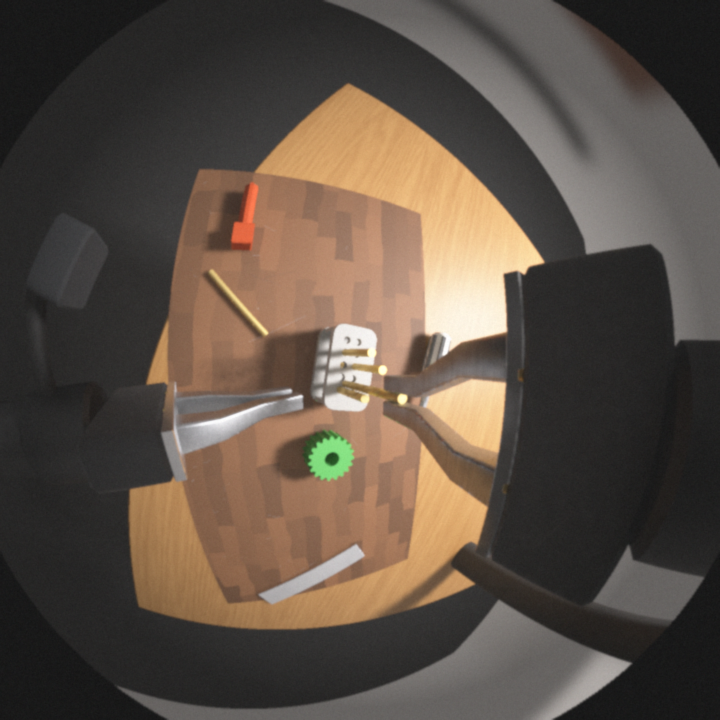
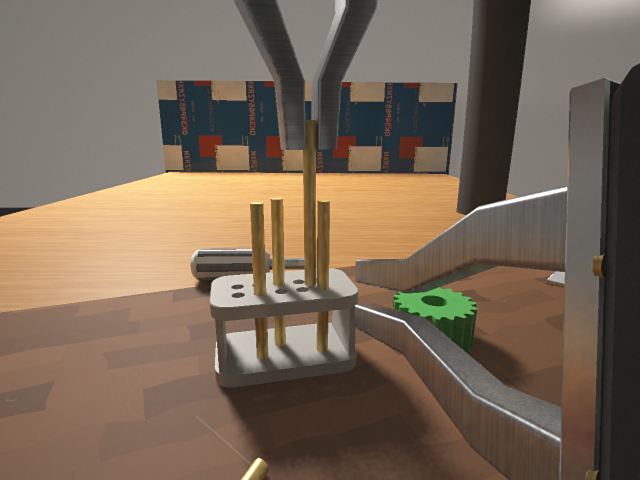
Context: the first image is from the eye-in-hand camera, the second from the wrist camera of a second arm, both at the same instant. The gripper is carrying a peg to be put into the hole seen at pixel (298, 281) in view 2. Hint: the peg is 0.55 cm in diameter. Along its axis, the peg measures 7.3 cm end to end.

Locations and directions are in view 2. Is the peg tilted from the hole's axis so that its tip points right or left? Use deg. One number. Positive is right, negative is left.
0
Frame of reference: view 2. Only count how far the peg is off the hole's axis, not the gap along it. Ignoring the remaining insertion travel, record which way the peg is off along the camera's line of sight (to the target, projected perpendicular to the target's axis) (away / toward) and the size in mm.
Toward, 5.6 mm
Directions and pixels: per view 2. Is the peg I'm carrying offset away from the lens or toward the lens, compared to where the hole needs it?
It's offset toward the lens.
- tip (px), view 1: x=345, y=383
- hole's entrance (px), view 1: x=353, y=378
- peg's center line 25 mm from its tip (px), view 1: x=360, y=387
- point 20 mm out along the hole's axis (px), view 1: x=365, y=381
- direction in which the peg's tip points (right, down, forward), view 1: [-0.45, -0.02, 0.89]
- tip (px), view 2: x=310, y=283
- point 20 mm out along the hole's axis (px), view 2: x=298, y=241
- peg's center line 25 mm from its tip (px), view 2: x=310, y=231
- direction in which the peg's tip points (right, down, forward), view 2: [0.00, 0.96, 0.27]
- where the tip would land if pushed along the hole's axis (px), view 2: x=310, y=286
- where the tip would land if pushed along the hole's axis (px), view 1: x=344, y=383
